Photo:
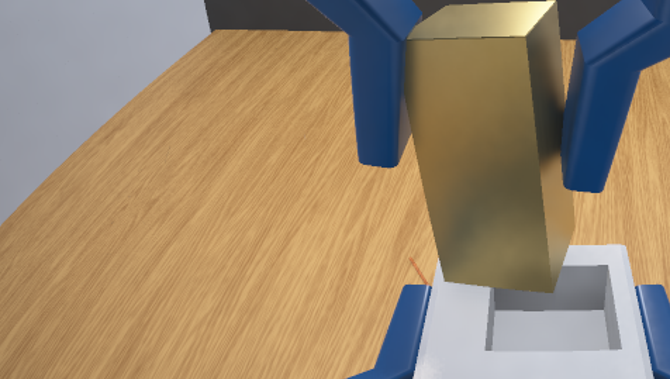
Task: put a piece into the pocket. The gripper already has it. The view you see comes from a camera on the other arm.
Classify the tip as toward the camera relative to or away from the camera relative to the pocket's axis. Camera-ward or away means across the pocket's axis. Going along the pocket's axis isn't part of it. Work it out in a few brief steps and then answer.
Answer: Tip at x=512, y=254, pocket at x=552, y=305
Gap along the axis ≈ 2.9 mm
Pushed straight in, it lands at x=513, y=265
Its miss has a component of 40.0 px away from the camera
Scale that way ≈ 3.41 px/mm
Offset = 40.0 / 3.41 = 11.7 mm
So: Away
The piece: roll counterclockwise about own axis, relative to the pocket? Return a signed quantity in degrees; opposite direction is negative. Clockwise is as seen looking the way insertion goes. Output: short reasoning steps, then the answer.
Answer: Across its tip, its midline runs from x=463, y=249 to x=565, y=258
Matched to the pocket, that would run from x=460, y=257 to x=566, y=249
So it's rolled about 14° clockwise
So: -14
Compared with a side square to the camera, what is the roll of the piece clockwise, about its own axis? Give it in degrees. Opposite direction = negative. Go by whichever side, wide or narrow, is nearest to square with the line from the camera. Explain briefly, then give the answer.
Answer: Across its tip, its midline runs from x=463, y=249 to x=565, y=258
Square to the camera, that would run from x=460, y=261 to x=565, y=246
So it's rolled about 21° clockwise
So: 21
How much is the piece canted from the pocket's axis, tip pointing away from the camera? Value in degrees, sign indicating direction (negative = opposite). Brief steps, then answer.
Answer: Tip at x=512, y=254
30 mm back along its center line: x=493, y=115
If it were straight, that would be at x=510, y=116
The difference has a component of 0.9 px away from the camera
At about 2.47 px/mm, that's 0.9 / 2.47 = 0.4 mm
Its tail end leans asin(0.4 / 30) = 1° that way, so its tip points toward the camera
So: -1
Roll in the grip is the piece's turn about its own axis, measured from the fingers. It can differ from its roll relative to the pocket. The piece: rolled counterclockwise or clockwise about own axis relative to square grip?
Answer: Clockwise
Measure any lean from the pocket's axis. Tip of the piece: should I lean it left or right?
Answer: Left.
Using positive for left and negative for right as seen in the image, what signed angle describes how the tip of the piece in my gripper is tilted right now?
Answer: -6°
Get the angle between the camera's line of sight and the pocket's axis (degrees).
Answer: 46°
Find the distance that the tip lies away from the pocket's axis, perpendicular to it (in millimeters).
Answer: 13.9 mm
